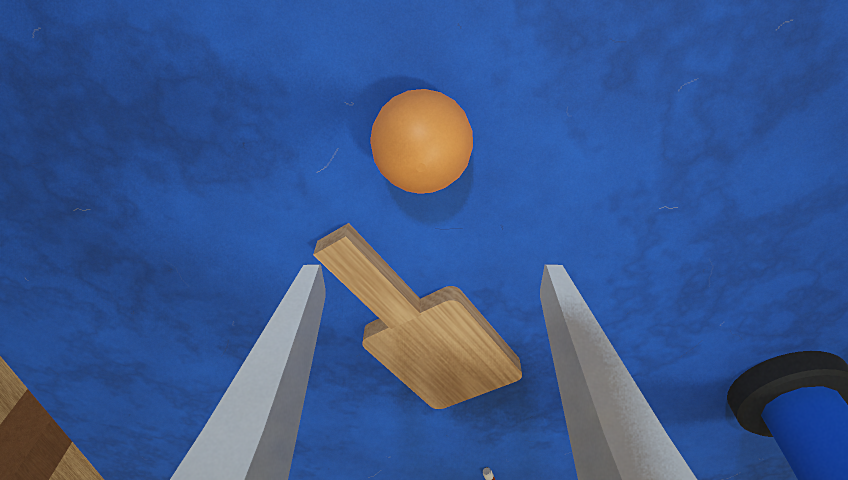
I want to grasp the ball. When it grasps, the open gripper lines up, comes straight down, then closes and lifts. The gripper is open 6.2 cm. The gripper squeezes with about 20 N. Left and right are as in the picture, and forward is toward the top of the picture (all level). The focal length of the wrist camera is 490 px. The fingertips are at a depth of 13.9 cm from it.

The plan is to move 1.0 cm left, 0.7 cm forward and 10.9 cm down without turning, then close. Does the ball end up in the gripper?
No

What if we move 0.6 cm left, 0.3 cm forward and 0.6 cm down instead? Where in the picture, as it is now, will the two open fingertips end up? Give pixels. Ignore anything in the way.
[305, 253] and [519, 253]

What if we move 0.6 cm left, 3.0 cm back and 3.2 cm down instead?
[332, 280] and [498, 280]

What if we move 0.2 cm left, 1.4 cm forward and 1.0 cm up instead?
[303, 263] and [551, 263]

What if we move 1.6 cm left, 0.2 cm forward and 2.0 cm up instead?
[243, 325] and [491, 326]

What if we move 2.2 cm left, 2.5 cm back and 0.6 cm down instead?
[270, 322] and [460, 322]

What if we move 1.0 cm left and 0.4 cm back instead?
[289, 288] and [504, 289]

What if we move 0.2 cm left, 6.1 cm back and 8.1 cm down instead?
[364, 258] and [490, 258]
